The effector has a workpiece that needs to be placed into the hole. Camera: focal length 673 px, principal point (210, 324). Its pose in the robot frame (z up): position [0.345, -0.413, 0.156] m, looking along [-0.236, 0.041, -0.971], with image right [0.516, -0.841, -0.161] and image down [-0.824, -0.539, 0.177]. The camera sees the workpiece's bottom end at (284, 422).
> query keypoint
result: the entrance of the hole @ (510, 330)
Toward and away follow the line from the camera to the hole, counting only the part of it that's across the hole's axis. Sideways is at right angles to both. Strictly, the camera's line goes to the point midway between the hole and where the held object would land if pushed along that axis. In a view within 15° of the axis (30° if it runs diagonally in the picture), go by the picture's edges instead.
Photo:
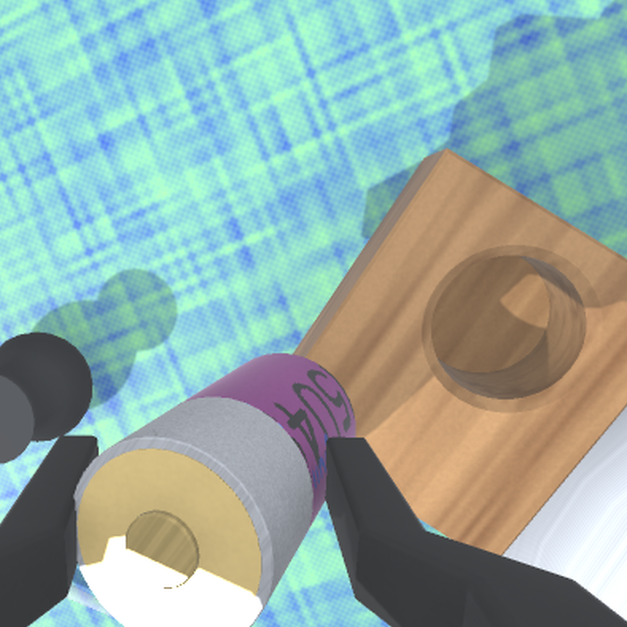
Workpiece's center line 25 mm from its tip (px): (238, 470)
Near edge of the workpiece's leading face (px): (258, 356)
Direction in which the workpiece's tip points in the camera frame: [0.38, -0.15, 0.91]
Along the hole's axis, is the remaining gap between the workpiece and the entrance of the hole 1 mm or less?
No
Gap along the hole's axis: 9 mm
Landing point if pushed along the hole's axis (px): (287, 407)
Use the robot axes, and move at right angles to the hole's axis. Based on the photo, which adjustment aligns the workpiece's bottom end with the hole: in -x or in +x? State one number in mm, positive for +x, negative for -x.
35
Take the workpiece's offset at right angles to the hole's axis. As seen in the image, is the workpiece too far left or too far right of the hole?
Too far left
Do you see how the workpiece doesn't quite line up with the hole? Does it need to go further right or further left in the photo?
It needs to go further right.
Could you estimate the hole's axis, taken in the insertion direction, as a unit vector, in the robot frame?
[0.00, 0.00, -1.00]
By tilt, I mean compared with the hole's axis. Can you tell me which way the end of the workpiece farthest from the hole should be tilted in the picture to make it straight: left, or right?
Right
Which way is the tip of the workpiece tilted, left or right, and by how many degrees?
Right, 11 degrees
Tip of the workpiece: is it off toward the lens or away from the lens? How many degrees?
Away from the lens, 6°
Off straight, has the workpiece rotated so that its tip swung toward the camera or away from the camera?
Away from the camera
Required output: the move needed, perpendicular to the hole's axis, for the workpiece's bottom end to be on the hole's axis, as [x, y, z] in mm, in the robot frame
[35.0, -25.4, 0.0]
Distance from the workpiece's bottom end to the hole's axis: 43 mm
